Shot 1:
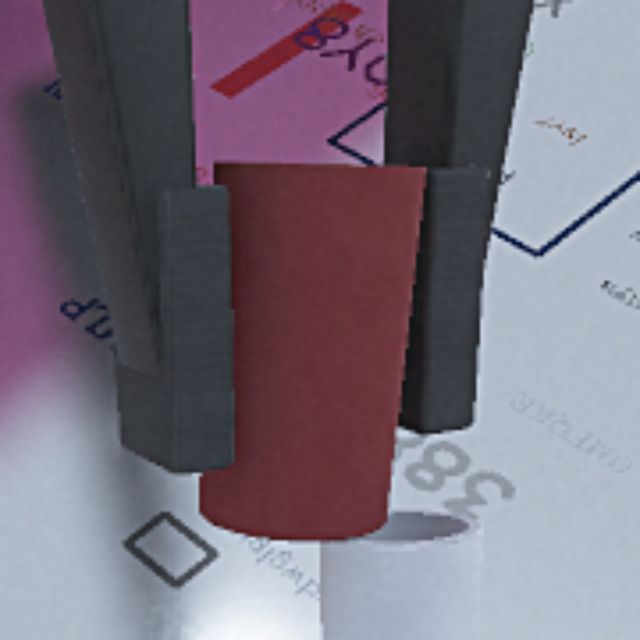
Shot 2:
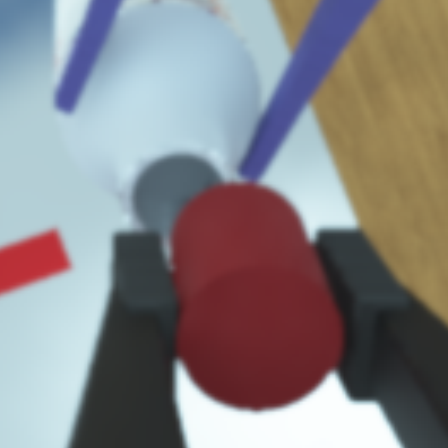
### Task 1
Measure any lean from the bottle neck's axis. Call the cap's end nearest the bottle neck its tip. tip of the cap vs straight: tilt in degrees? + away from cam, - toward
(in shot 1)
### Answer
+3°
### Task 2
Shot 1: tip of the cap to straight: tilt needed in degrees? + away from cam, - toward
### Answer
-3°
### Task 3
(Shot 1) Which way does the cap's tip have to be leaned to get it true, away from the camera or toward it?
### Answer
Toward
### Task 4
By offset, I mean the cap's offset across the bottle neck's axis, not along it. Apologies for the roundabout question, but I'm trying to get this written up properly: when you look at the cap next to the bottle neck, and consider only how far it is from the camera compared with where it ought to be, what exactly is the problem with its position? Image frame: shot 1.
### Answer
It's too far from the camera
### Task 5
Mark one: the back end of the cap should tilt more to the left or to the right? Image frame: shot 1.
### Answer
left
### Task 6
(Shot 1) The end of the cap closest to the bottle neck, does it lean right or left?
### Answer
It leans left.
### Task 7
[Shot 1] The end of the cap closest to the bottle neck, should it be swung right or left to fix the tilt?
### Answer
It should be swung right.
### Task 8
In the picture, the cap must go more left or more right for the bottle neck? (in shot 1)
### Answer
More right
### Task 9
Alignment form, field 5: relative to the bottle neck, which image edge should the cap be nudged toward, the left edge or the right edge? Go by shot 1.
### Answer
Right edge
